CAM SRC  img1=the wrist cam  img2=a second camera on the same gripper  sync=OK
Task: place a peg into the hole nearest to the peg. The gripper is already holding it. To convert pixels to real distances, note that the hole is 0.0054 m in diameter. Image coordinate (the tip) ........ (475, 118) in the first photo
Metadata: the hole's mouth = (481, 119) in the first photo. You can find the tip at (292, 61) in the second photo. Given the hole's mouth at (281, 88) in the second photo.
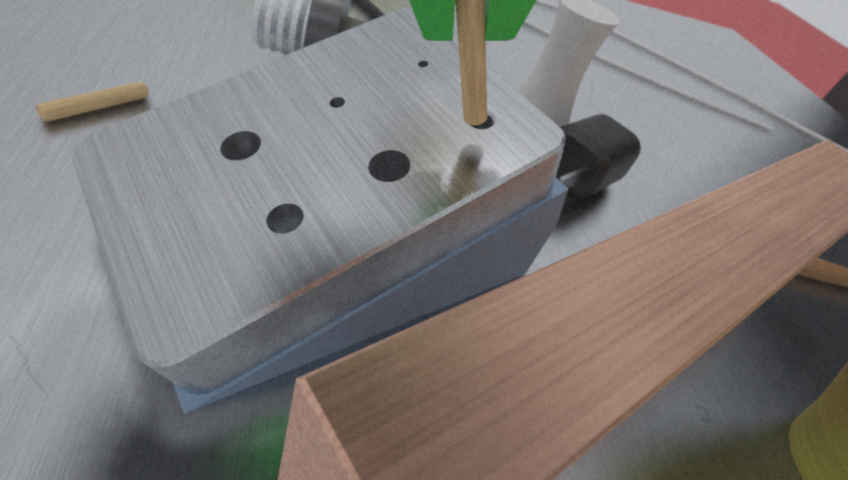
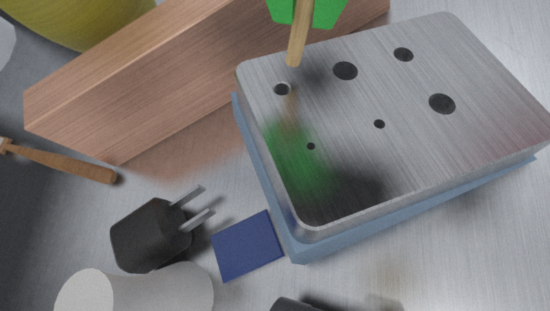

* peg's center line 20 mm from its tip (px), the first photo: (471, 28)
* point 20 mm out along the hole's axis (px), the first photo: (487, 41)
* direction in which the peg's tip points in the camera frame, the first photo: [0.12, 0.61, 0.79]
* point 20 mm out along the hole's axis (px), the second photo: (285, 42)
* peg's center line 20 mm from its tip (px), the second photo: (302, 13)
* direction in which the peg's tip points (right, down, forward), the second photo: [-0.09, 0.40, 0.91]
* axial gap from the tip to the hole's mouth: 6.5 mm
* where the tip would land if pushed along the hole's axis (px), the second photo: (291, 75)
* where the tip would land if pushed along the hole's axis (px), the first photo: (473, 140)

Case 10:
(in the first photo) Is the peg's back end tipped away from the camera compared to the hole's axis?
yes

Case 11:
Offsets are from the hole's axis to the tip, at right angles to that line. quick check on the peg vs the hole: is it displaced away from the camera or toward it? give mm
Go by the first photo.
toward the camera, 6.8 mm

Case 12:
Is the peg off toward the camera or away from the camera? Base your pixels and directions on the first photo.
toward the camera

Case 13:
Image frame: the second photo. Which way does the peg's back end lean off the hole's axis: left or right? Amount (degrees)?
right, 4.0 degrees

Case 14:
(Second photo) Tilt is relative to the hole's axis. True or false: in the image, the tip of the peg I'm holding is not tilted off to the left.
False
